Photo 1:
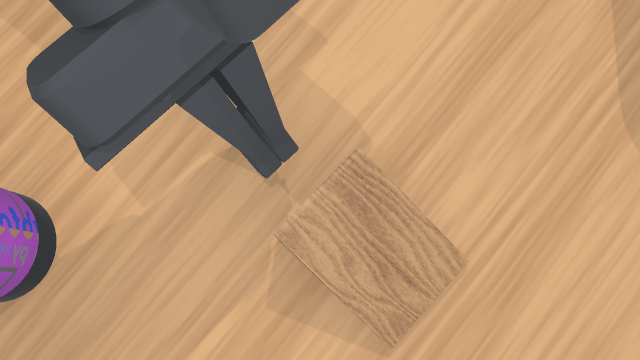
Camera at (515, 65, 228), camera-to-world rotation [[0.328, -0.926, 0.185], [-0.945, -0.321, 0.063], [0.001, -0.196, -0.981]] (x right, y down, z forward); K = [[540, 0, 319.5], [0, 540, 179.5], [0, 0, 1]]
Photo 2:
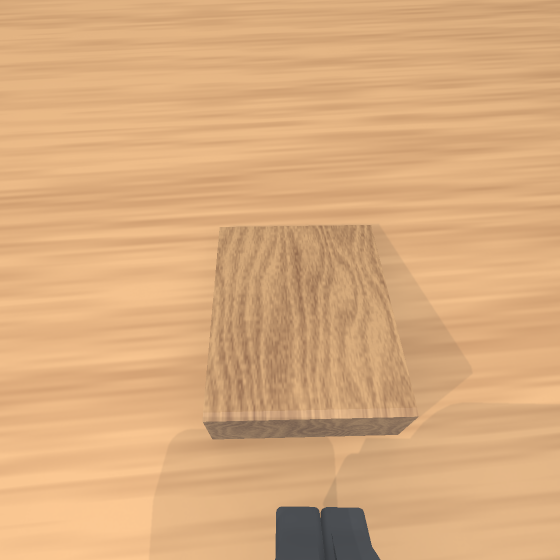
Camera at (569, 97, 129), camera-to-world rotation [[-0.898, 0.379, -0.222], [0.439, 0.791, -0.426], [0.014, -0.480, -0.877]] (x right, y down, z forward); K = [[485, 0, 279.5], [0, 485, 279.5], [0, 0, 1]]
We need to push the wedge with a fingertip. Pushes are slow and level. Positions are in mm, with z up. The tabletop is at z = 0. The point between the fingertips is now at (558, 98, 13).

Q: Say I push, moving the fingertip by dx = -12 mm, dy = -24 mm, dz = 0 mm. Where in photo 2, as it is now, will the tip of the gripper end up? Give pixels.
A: (315, 398)

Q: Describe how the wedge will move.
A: It slides along with almost no turn.
